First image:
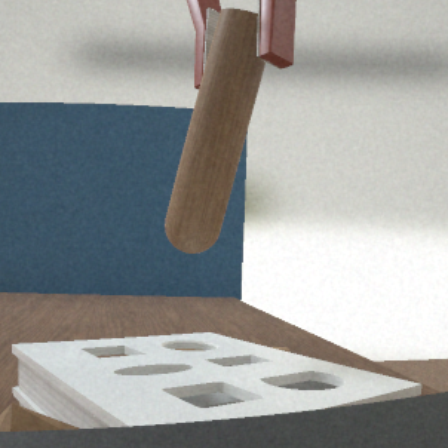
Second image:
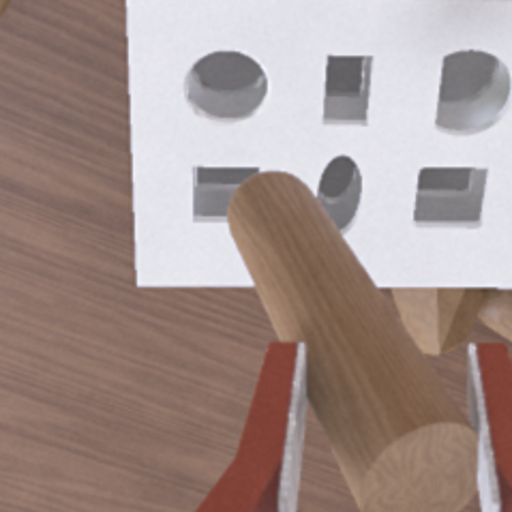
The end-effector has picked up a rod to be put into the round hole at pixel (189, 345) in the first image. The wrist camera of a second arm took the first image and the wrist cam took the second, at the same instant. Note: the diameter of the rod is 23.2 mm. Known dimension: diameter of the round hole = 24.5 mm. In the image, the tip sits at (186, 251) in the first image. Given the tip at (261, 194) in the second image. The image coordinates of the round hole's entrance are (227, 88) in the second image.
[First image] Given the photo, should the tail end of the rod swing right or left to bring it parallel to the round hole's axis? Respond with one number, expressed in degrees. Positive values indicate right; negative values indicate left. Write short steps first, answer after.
Tip at (186, 251)
50 mm back along its center line: (216, 134)
If it were straight, that would be at (190, 133)
The difference has a component of 25.5 px right
At about 2.43 px/mm, that's 25.5 / 2.43 = 10.5 mm
Its tail end leans asin(10.5 / 50) = 12° that way, so its tip points left
So: -12

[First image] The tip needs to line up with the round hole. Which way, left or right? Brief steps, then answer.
Tip at (186, 251), round hole at (189, 345)
Gap along the axis ≈ 41.9 mm
Pushed straight in, it lands at (183, 351)
Its miss has a component of 6.4 px left
Scale that way ≈ 2.3 px/mm
Offset = 6.4 / 2.3 = 2.8 mm
So: Right

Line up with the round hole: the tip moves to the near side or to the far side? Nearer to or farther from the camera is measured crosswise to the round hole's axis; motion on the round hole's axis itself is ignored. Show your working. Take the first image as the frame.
The first image: tip at (186, 251), round hole at (189, 345)
The second image: tip at (261, 194), round hole at (227, 88)
Let g be the gap along the axis, d the offset away from the first image's camera, and s the offset to the right in the first image
s ≈ -2.8 mm
In the first image it looks 38.7 mm out along the axis: 0.98 g + 0.18 d = 38.7
In the second image it looks 10.8 mm across the axis (right is positive): -0.87 d + 0.49 s = 10.8
Solving: g = 42.1 mm, d = -14.0 mm
So: Far side

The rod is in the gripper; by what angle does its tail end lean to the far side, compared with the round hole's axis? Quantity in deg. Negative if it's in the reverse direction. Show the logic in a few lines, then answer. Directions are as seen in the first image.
If it were straight, the rod would be seen about 90° from end-on
It's seen about 79° from end-on
Its tail end leans 90 - 79 = 11° to the near side, so its tip points to the far side
So: -11
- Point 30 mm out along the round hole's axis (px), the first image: (191, 278)
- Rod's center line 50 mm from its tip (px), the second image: (324, 304)
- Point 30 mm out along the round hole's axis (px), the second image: (223, 138)
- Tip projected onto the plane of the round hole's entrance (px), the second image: (261, 118)

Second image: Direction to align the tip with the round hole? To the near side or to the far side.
Near side
